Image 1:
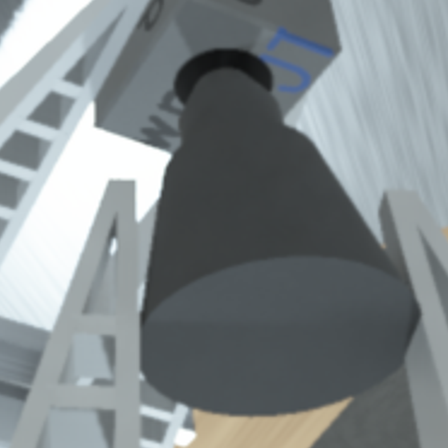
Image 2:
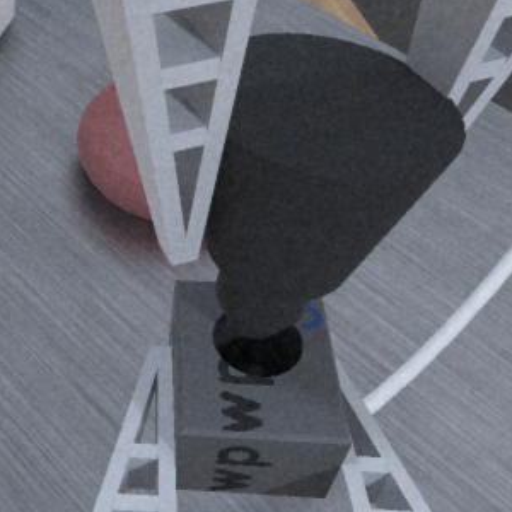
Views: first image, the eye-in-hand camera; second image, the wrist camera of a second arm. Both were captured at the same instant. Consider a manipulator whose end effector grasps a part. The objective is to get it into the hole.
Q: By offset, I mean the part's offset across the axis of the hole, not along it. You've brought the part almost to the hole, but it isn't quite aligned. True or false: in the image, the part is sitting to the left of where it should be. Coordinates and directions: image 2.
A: True
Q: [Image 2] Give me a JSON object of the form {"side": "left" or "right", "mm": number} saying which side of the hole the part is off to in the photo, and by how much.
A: {"side": "left", "mm": 1.7}
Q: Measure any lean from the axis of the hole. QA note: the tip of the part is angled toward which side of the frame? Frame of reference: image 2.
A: Left
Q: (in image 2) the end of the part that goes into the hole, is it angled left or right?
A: left
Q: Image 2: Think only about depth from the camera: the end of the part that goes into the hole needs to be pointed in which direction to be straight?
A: Away from the camera
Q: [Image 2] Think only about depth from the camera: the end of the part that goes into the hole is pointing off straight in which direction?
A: Toward the camera
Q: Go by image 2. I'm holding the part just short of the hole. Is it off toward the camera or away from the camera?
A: It's off away from the camera.
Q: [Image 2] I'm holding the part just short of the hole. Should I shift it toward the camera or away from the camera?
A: I should shift it toward the camera.
